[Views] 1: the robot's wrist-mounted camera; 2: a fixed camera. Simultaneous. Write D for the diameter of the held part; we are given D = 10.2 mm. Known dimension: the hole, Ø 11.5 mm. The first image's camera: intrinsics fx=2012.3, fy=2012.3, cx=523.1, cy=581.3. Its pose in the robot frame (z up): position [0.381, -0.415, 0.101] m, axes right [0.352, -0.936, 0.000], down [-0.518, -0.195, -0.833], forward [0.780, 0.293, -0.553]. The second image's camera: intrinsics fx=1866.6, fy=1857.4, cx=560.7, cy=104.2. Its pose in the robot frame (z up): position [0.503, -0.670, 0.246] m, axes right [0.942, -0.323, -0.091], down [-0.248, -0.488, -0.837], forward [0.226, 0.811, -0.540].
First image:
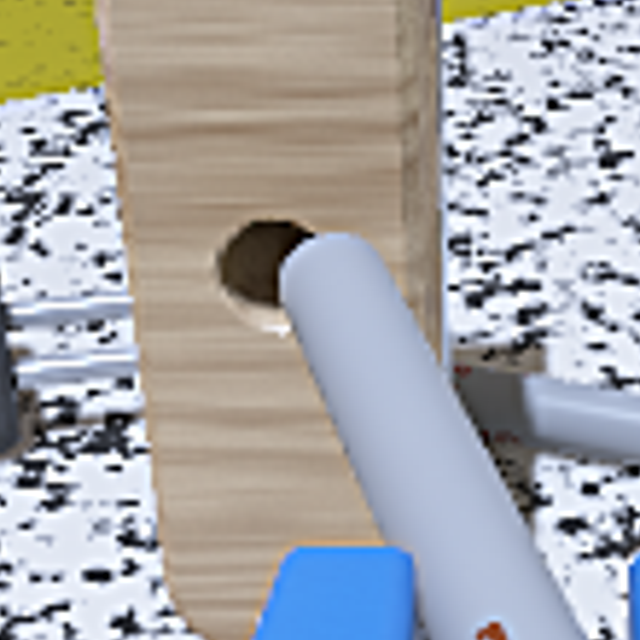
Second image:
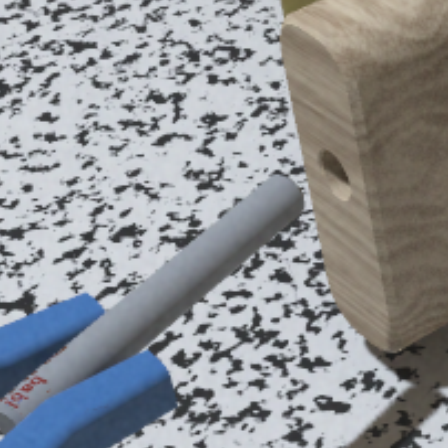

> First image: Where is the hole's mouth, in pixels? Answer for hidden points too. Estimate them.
(277, 276)

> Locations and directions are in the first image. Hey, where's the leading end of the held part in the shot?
(329, 277)

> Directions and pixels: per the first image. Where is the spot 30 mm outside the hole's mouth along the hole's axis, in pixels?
(241, 422)

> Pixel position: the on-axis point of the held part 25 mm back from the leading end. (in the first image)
(394, 410)

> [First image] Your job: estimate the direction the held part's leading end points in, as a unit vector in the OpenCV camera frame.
[-0.29, -0.55, 0.78]

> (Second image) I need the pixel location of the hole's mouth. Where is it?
(334, 175)

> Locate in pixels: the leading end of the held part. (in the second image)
(290, 191)

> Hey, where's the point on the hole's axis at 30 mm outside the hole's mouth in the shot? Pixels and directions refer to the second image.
(217, 234)

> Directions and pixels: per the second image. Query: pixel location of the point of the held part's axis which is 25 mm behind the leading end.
(210, 258)

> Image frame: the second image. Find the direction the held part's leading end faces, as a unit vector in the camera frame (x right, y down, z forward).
[0.55, -0.52, 0.65]

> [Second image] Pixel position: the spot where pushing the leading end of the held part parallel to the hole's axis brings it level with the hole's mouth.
(347, 162)

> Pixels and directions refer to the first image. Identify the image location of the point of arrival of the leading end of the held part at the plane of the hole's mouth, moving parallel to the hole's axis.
(341, 214)

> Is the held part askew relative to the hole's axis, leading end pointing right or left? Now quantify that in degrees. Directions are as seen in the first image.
17 degrees left

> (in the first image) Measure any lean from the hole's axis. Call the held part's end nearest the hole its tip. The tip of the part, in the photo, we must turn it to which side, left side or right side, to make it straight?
right

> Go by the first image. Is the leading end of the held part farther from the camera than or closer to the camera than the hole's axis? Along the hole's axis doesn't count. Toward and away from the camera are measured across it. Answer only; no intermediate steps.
closer
